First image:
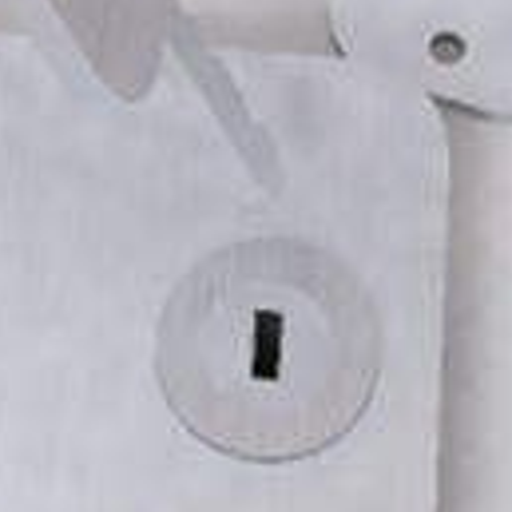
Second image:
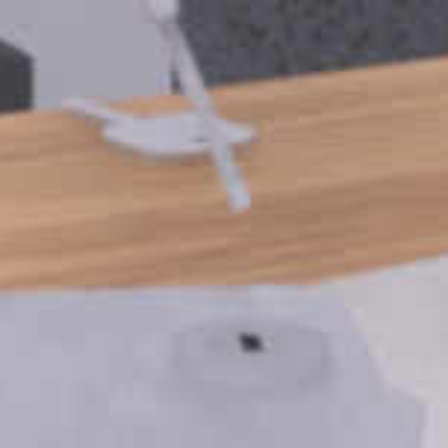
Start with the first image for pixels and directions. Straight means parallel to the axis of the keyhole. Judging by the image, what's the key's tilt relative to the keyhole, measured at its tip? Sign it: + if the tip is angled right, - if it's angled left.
21.2°

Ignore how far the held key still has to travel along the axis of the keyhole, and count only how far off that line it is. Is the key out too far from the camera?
Yes

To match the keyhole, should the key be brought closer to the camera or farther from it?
Closer

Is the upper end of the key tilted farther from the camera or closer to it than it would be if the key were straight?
farther

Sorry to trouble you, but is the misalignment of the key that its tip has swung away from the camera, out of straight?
No

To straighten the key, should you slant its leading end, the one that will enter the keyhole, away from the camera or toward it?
away
